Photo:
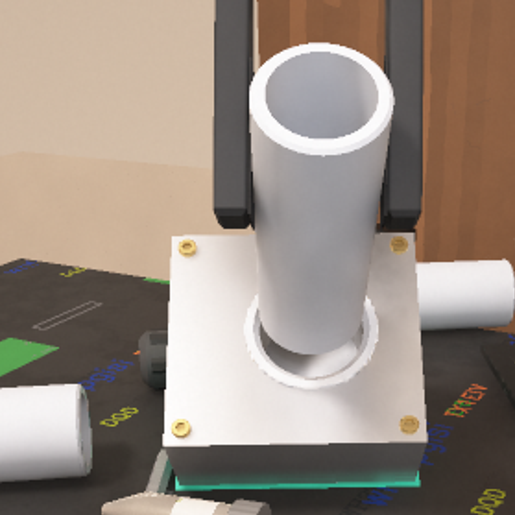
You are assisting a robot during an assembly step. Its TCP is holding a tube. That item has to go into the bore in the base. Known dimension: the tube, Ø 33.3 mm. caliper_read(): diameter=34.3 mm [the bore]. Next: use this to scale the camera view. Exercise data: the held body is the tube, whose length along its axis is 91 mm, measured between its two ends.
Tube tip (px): (311, 308)
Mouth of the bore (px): (311, 327)
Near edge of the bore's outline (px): (311, 374)
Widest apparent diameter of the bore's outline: 104 px
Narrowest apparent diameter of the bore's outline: 92 px
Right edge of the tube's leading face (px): (363, 309)
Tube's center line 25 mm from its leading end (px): (313, 263)
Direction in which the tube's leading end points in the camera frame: [-0.03, 0.38, 0.92]
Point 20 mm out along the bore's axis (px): (311, 295)
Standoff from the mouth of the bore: 9.7 mm
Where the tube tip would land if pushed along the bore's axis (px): (311, 323)
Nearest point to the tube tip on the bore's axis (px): (311, 312)
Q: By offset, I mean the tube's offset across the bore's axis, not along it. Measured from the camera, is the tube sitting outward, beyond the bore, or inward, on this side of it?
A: Outward
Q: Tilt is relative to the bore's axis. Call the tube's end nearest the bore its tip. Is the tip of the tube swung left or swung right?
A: It's swung left.
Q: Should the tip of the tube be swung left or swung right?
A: It should be swung right.
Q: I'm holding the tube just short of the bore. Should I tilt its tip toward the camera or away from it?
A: Away from the camera.
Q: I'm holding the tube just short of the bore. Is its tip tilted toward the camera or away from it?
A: Toward the camera.
